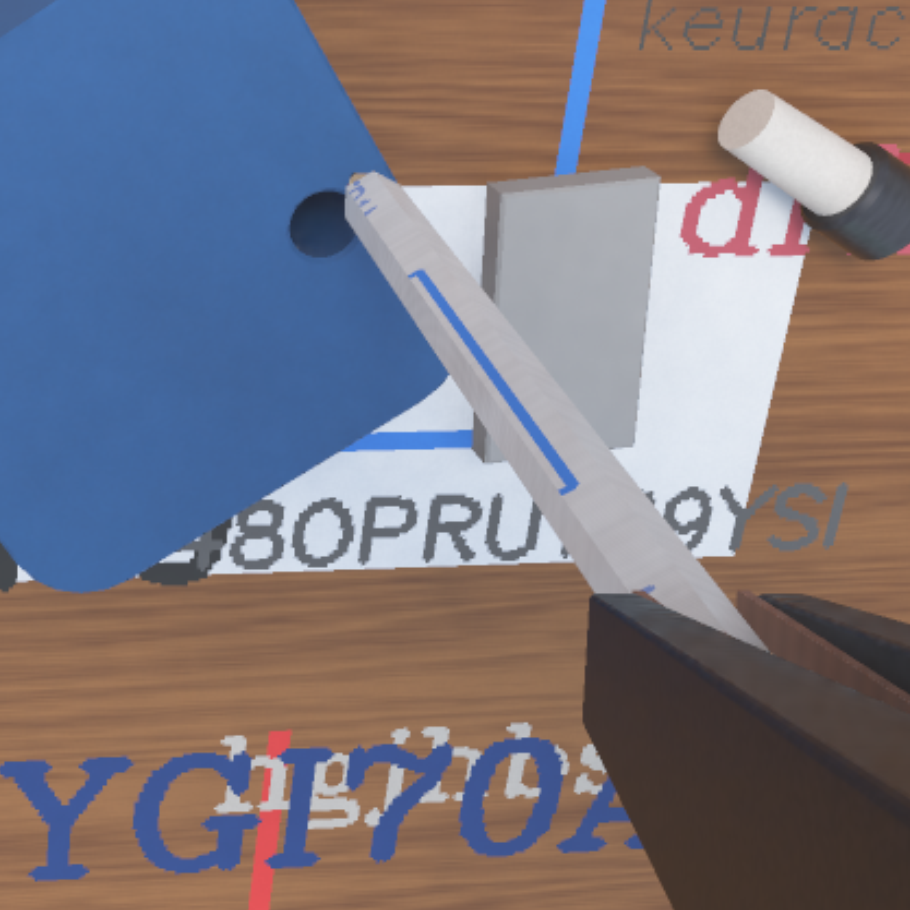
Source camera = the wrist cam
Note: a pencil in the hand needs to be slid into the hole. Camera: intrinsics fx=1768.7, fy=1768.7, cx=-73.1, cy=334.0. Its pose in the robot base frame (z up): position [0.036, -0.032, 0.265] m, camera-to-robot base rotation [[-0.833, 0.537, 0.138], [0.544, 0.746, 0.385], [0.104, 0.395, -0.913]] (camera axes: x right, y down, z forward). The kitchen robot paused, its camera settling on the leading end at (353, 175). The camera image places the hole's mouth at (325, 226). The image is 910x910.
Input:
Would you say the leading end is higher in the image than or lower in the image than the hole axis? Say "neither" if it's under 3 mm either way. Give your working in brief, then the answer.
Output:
Leading end at (353, 175), hole at (325, 226)
Gap along the axis ≈ 2.2 mm
Pushed straight in, it lands at (348, 169)
Its miss has a component of 55.9 px toward the top of the picture
Scale that way ≈ 7.68 px/mm
Offset = 55.9 / 7.68 = 7.3 mm
So: higher

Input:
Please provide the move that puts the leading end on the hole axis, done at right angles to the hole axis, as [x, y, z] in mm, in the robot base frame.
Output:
[5.8, 4.9, 0.0]

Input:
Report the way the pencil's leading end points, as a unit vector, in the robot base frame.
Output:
[-0.08, 0.06, -0.99]

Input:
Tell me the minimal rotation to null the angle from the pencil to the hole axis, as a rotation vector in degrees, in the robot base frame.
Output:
[-4, -5, 0]

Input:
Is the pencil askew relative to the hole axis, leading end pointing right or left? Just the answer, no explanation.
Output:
right

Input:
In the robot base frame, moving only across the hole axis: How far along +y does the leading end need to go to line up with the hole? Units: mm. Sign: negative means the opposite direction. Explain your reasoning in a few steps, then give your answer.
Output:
Move right ≈ -2.2 mm, along [-0.84, 0.55, 0.00]
Move toward the bottom of the picture ≈ 7.3 mm, along [0.55, 0.84, 0.00]
y: -2.2 × 0.55 + 7.3 × 0.84 = 4.9 mm
So: +4.9

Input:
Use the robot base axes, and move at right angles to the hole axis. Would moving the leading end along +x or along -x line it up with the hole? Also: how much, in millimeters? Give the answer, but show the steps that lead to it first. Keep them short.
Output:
Move right ≈ -2.2 mm, along [-0.84, 0.55, 0.00]
Move toward the bottom of the picture ≈ 7.3 mm, along [0.55, 0.84, 0.00]
x: -2.2 × -0.84 + 7.3 × 0.55 = 5.9 mm
So: 5.9 mm +x

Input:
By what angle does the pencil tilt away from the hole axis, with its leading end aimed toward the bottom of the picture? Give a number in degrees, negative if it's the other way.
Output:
+1

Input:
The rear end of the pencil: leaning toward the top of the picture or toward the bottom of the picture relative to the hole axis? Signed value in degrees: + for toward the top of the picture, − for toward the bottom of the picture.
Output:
+1
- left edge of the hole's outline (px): (291, 227)
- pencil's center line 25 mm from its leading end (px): (404, 245)
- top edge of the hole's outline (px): (328, 192)
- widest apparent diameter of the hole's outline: 73 px
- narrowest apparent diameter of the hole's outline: 63 px
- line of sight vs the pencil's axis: 22°
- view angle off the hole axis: 27°
